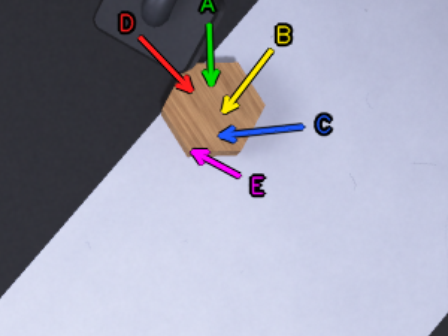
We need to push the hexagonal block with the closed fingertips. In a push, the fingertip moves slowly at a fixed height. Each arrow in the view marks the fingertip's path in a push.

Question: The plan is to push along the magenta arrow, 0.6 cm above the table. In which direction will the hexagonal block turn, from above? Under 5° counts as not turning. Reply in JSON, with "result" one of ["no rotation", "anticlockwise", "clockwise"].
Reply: {"result": "clockwise"}
